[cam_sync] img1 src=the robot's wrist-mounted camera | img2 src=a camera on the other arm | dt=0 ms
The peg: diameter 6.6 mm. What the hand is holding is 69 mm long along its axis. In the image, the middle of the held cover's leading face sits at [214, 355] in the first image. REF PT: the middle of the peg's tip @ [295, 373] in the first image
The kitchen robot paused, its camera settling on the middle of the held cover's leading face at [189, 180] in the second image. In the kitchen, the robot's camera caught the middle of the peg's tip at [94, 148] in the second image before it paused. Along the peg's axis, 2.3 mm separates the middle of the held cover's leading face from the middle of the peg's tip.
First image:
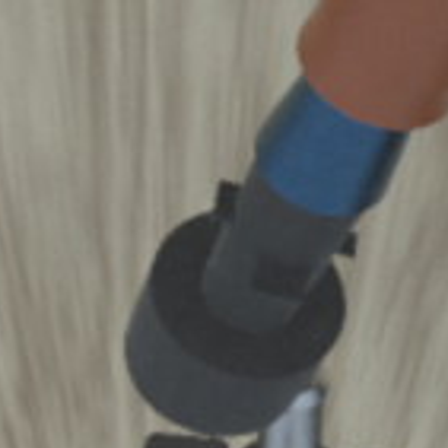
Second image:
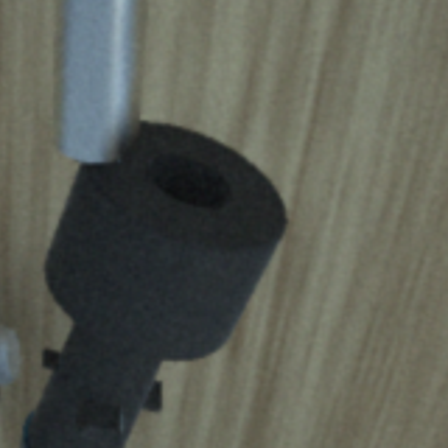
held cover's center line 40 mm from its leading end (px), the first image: [364, 88]
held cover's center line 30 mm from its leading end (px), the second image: [78, 431]
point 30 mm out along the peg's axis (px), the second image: [81, 407]
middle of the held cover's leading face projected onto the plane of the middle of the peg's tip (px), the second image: [192, 157]
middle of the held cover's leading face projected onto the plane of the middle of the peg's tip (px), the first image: [214, 368]
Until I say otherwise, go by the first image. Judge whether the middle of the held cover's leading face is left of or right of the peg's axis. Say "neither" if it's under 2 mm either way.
left
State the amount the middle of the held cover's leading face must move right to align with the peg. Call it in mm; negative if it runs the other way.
+7.5
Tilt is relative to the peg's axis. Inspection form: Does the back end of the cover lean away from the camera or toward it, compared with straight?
The back end leans 4.3° toward the camera.
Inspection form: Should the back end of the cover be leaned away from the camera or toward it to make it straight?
The back end should be leaned 4.3° away from the camera.
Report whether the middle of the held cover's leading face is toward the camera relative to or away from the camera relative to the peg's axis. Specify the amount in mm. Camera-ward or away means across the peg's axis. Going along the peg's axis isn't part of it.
away, 0.2 mm
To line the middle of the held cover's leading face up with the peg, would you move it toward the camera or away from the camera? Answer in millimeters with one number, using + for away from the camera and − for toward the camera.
-0.2
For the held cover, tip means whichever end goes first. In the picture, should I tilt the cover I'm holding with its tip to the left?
No
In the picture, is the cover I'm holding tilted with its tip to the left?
Yes
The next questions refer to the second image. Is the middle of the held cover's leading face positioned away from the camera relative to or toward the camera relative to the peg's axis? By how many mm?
0.0 mm
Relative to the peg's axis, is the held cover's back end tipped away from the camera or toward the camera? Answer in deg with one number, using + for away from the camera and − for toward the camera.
-3.8
